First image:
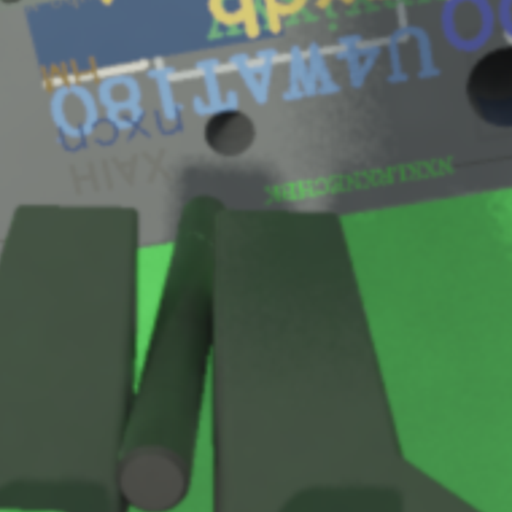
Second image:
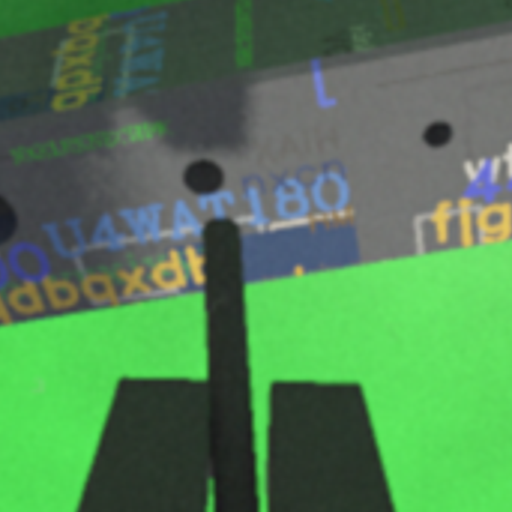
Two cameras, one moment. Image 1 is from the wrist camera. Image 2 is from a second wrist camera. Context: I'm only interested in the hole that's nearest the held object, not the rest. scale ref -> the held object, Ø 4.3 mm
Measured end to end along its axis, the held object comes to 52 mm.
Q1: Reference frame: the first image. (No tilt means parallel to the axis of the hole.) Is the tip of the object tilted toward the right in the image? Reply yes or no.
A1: yes
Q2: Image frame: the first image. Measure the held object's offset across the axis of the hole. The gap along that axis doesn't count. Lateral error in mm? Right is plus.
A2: -2.1 mm
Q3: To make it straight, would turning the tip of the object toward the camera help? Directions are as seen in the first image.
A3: Yes
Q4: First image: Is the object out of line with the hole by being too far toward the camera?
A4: No
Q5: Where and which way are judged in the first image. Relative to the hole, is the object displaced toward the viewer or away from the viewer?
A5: Away from the viewer
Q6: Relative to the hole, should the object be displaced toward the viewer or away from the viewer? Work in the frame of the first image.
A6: Toward the viewer
